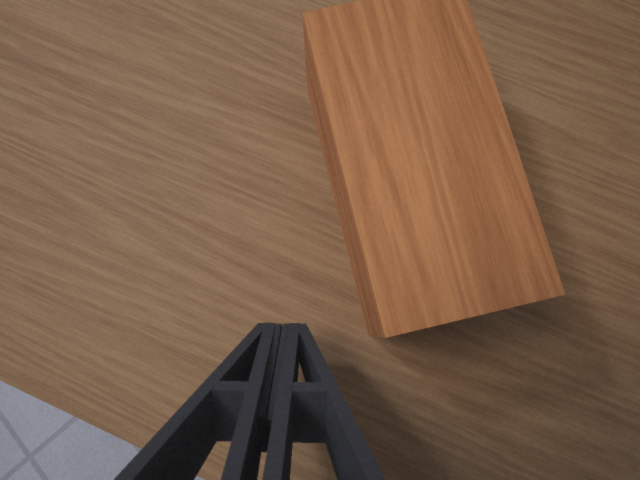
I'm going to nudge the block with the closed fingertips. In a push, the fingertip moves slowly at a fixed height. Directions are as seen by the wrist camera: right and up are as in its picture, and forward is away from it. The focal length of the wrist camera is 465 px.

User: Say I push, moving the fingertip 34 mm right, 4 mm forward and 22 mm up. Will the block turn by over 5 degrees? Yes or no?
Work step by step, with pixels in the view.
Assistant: The push goes from [282, 337] to [419, 249].
In the view, it goes mostly right.
The center of mass is at [410, 172].
The push's line passes below the center of mass.
Pushing right, below the center of mass, turns it counterclockwise.
Answer: Yes

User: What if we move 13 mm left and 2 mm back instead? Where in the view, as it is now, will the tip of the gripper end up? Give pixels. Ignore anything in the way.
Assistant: [226, 339]
